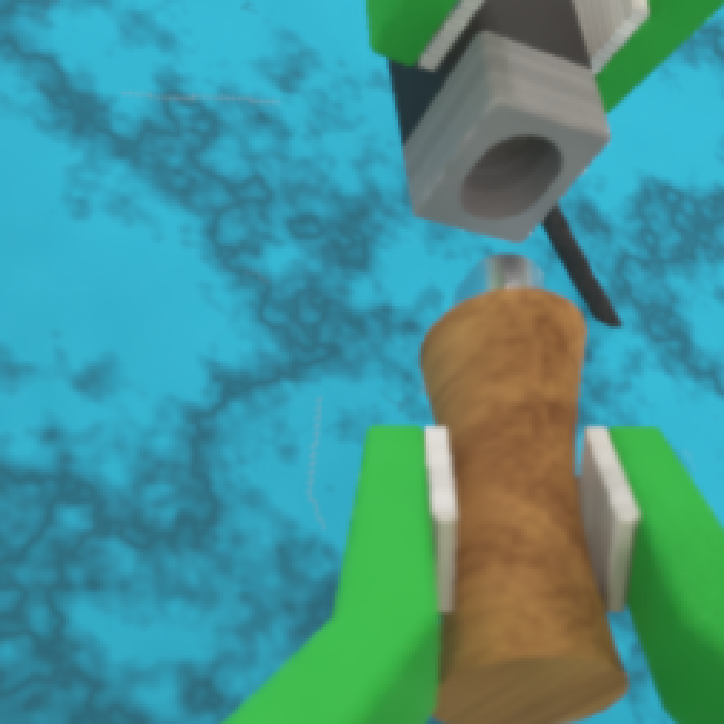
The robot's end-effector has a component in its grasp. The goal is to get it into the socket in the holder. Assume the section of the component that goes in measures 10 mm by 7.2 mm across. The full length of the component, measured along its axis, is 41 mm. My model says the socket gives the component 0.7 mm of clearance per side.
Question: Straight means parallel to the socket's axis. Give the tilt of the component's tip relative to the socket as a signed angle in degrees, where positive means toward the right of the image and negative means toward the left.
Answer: +6°
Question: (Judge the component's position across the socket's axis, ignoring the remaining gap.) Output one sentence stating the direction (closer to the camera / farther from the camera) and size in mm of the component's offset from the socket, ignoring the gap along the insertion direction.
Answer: The component is 4 mm farther from the camera.
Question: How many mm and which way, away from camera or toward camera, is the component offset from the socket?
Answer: 4 mm away from the camera.
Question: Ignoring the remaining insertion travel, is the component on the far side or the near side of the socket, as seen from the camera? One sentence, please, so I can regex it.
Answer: It is on the far side.
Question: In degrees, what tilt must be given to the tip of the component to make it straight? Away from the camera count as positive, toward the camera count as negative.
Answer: -6°
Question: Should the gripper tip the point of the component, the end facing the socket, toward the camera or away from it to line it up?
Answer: Toward the camera
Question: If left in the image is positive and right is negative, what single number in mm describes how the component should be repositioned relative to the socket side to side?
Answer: -3 mm
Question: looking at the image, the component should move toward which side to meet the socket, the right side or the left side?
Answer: the right side
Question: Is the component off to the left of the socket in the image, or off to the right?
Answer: It's off to the left.
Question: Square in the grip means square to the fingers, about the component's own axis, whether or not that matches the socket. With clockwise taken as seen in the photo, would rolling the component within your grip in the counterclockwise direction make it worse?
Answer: No
